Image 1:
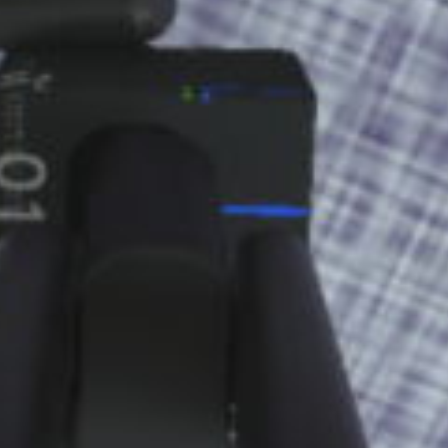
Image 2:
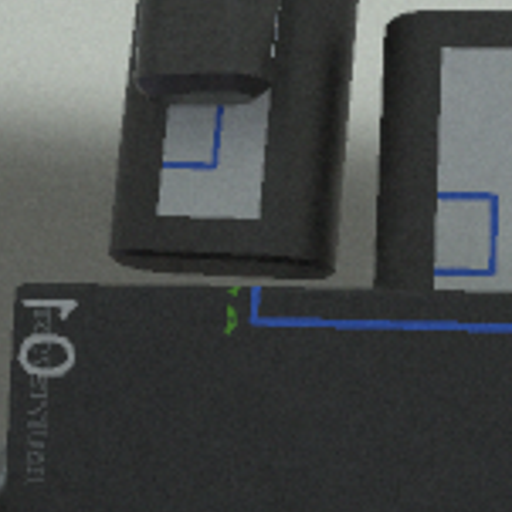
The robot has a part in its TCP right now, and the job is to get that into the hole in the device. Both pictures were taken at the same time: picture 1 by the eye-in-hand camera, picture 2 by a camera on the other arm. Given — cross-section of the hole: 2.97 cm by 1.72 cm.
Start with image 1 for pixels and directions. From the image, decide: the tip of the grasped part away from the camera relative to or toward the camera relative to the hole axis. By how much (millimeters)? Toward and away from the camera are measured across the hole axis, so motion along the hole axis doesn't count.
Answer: 1.1 mm toward
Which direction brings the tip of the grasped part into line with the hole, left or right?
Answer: left
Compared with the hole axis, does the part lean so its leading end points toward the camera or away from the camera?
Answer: toward
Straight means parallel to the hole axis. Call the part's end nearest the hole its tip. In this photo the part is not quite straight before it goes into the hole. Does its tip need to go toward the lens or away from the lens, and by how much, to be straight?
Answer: Away from the lens, 2°
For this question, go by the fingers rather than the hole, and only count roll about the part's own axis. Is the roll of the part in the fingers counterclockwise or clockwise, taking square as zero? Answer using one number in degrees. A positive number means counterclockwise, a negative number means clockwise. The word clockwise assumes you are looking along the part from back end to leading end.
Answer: 0
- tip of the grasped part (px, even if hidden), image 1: [151, 240]
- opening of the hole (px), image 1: [132, 236]
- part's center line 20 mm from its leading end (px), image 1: [152, 299]
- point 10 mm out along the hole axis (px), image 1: [130, 260]
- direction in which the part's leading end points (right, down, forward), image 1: [0.00, -0.27, 0.96]
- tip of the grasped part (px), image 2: [221, 268]
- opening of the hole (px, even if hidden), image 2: [221, 303]
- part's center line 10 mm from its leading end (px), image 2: [228, 189]
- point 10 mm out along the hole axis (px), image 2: [225, 222]
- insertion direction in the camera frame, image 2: [-0.04, 1.00, -0.06]
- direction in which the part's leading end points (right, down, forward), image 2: [-0.07, 0.99, -0.08]
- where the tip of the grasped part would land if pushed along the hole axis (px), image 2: [219, 305]
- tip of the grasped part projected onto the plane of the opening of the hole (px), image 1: [151, 229]
